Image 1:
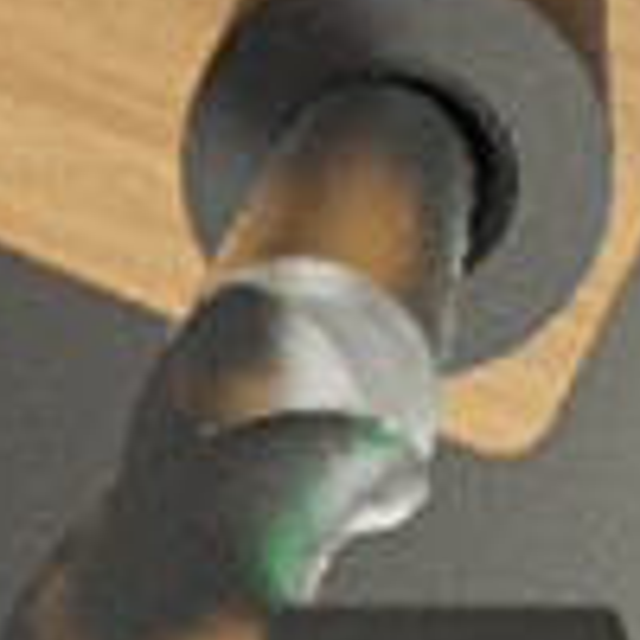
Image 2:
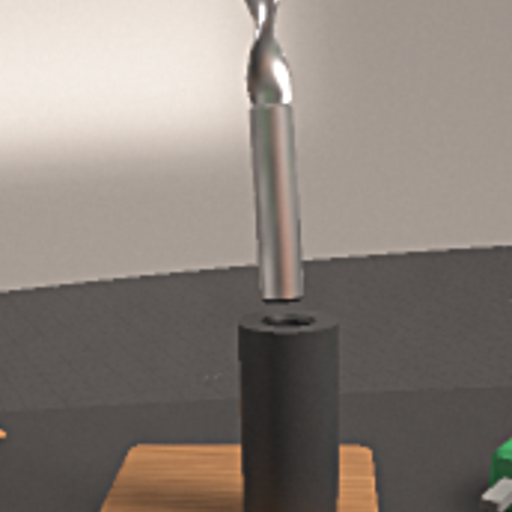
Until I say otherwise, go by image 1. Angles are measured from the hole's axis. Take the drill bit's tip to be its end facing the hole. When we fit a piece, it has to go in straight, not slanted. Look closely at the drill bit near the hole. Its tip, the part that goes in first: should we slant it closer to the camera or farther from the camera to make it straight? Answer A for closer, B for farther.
A

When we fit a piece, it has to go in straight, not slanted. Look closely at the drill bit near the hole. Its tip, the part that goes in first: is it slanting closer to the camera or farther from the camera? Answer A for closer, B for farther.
B

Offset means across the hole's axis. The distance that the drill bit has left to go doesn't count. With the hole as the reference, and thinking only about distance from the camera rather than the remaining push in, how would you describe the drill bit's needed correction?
Further from the camera

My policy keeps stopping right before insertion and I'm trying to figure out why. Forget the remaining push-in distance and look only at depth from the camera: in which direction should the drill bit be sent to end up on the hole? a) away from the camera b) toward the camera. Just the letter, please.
a

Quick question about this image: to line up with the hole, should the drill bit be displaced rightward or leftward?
It should be displaced rightward.

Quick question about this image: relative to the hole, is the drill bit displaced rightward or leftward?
It's displaced leftward.
